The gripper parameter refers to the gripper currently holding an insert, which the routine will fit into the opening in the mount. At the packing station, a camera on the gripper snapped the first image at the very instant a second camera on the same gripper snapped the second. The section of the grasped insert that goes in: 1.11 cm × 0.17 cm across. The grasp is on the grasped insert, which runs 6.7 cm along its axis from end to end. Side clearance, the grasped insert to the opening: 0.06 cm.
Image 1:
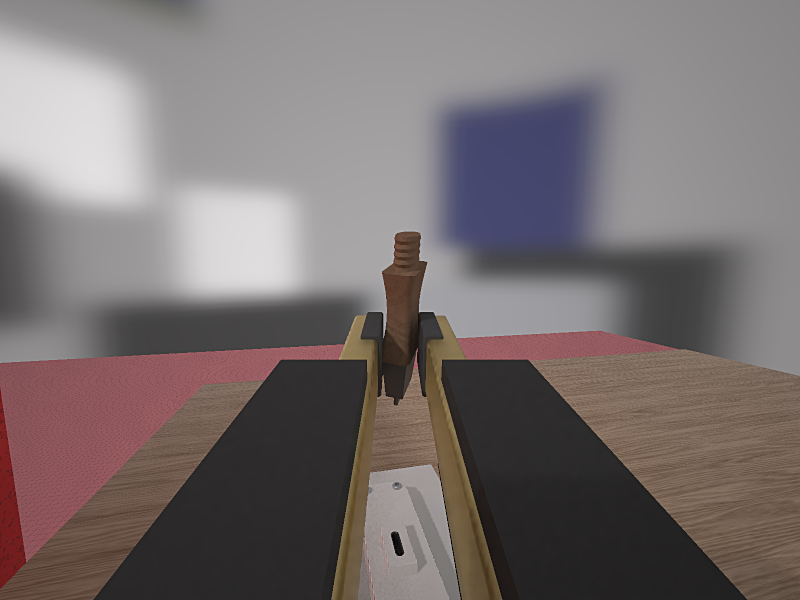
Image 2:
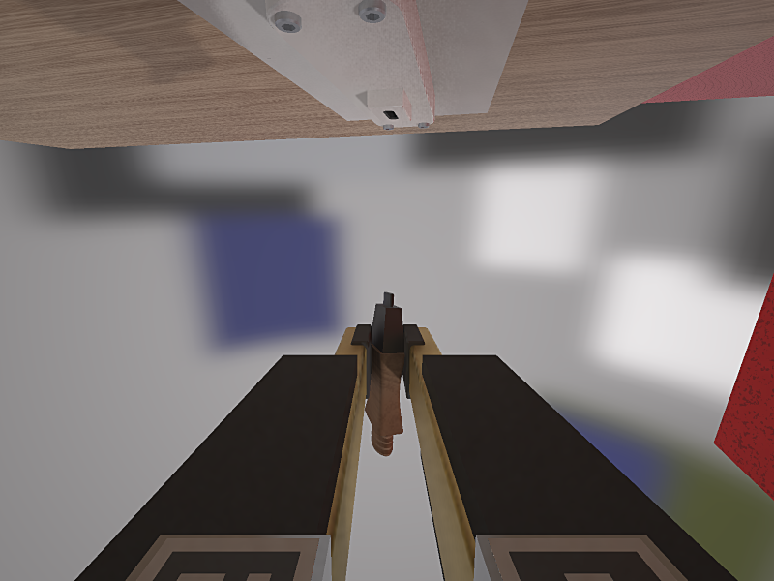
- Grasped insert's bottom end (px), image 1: [398, 398]
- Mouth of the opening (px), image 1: [397, 543]
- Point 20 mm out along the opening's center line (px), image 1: [397, 501]
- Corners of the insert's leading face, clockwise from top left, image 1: [399, 390], [403, 391], [397, 405], [393, 405]
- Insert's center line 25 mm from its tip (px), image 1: [401, 343]
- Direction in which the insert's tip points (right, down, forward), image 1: [-0.05, 0.94, 0.33]
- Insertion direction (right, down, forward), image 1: [0.00, 0.99, 0.12]
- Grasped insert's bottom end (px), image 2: [388, 292]
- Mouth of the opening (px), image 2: [391, 115]
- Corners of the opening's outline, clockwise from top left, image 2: [383, 111], [391, 110], [397, 118], [390, 119]
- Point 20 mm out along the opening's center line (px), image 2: [390, 173]
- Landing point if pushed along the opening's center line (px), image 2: [389, 114]
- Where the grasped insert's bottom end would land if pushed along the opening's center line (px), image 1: [398, 546]

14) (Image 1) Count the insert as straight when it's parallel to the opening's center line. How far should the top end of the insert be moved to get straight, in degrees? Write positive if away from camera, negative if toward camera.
+12°

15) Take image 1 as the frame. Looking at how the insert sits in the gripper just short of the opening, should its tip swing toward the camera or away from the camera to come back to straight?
Its tip should swing 12° toward the camera.

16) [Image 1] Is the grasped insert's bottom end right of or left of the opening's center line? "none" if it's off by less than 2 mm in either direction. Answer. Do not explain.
none

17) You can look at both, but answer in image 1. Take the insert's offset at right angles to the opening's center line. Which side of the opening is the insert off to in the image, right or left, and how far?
Right, 0.8 mm

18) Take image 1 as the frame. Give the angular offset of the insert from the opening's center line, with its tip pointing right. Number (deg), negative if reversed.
-3

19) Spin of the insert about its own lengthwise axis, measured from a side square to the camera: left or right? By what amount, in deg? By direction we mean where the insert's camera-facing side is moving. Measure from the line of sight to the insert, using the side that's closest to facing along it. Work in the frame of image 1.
Left, 13°

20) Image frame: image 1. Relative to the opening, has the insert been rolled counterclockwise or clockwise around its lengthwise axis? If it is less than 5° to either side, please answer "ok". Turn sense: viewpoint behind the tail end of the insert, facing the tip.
Clockwise

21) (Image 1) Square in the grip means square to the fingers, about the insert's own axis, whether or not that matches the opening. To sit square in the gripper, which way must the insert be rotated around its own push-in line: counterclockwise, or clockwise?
It must be rotated counterclockwise, by 15 degrees.

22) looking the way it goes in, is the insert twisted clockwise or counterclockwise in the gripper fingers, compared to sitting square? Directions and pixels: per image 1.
clockwise

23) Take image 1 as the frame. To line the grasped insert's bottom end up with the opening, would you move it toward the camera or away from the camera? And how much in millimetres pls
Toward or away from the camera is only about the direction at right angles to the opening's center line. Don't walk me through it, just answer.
Away, 1.5 mm

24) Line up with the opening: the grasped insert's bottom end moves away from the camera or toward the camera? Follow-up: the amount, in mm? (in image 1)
Away, 1.5 mm

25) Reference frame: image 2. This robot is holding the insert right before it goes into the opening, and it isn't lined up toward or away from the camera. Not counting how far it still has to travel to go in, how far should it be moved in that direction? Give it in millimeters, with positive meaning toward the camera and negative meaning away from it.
-1.5 mm
